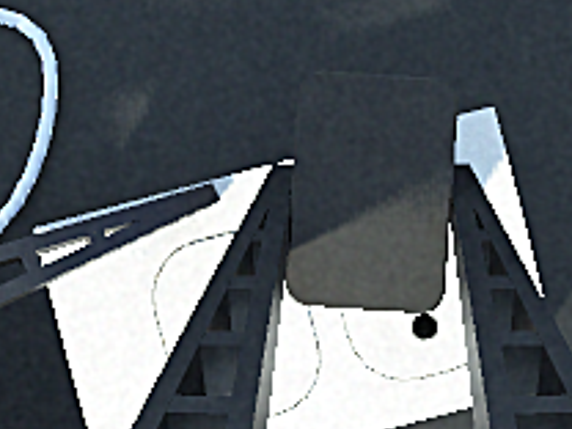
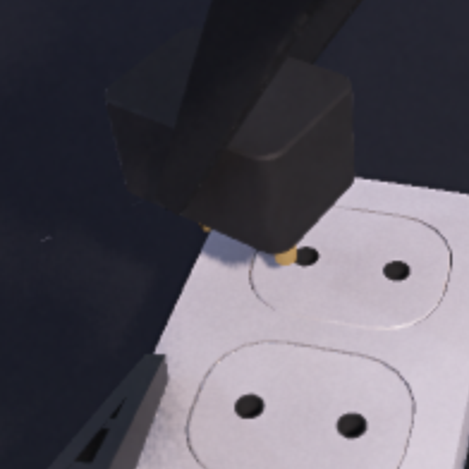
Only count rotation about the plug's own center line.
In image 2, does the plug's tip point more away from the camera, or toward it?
away
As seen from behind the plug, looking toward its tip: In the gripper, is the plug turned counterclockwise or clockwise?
clockwise
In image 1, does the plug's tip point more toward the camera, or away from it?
away
